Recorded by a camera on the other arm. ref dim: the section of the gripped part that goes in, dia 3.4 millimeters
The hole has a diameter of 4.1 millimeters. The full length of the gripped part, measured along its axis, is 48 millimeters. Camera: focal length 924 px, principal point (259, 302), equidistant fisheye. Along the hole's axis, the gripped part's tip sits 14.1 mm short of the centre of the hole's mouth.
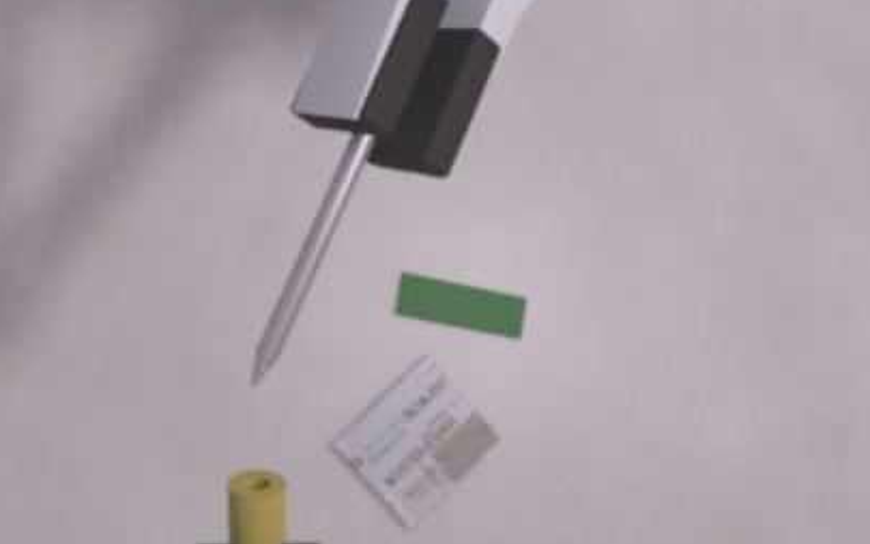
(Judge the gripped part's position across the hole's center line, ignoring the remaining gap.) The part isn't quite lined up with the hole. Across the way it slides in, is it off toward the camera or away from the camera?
away
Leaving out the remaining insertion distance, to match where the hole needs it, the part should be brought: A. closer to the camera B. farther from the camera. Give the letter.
A
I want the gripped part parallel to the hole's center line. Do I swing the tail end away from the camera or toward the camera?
toward
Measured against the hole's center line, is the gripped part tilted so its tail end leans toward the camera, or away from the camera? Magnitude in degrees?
away, 18 degrees
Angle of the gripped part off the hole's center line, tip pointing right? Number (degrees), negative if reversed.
-25
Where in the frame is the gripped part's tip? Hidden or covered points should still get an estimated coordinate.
(252, 386)
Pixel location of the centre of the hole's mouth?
(256, 483)
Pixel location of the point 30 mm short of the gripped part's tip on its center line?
(338, 193)
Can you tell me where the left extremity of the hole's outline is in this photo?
(242, 483)
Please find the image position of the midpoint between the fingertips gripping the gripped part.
(368, 144)
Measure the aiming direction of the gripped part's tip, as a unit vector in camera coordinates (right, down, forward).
[-0.41, 0.91, -0.02]
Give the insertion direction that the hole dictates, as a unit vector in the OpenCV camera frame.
[0.01, 0.96, 0.29]
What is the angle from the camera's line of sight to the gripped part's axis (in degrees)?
86 degrees
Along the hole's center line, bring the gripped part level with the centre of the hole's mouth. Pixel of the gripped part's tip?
(253, 475)
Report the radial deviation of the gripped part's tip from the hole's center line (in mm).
2.4 mm
